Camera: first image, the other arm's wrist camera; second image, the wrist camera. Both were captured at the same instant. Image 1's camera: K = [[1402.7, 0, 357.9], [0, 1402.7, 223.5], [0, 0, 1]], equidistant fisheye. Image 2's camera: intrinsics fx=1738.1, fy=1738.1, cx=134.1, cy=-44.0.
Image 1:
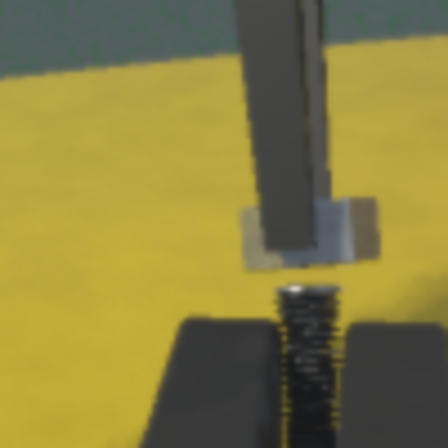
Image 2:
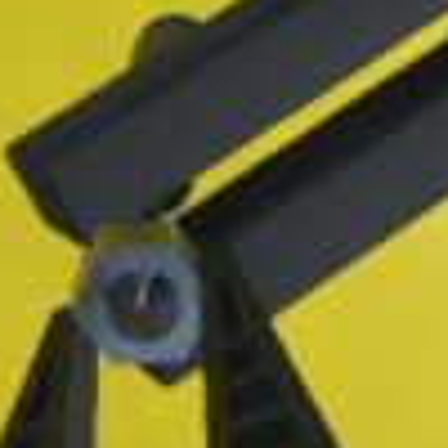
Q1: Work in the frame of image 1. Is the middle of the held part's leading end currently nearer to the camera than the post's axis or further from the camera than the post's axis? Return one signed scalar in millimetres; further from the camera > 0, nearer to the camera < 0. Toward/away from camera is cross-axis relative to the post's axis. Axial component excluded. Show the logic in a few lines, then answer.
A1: Image 1: leading end at (313,266), post at (307,287)
Image 2: leading end at (142,276), post at (106,296)
Let g be the gap along the axis, d the offset away from image 1's camera, and s the offset to the right in image 1
s ≈ 0.8 mm
In image 1 it looks 2.2 mm out along the axis: 1.0 g - 0.09 d = 2.2
In image 2 it looks -3.0 mm out along the axis: 0.49 g + 0.65 d - 0.59 s = -3.0
Solving: g = 1.7 mm, d = -5.2 mm
=> -5.2
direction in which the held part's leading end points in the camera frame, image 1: [0.08, 1.00, -0.02]
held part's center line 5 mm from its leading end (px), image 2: (142,298)
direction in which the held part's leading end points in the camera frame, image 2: [0.01, -0.27, 0.96]
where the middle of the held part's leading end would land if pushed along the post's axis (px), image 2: (144,269)
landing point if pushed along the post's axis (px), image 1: (313,282)
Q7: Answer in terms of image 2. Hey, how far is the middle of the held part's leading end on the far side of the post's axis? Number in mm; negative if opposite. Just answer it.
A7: -4.3
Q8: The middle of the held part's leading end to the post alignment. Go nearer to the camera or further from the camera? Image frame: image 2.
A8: further
